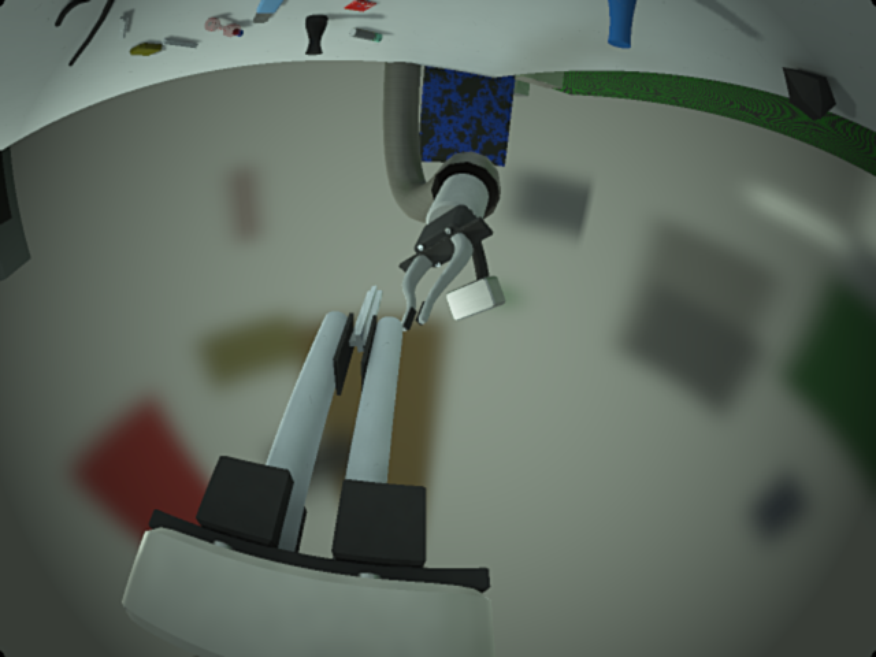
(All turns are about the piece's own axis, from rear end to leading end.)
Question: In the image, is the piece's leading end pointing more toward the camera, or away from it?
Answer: Away
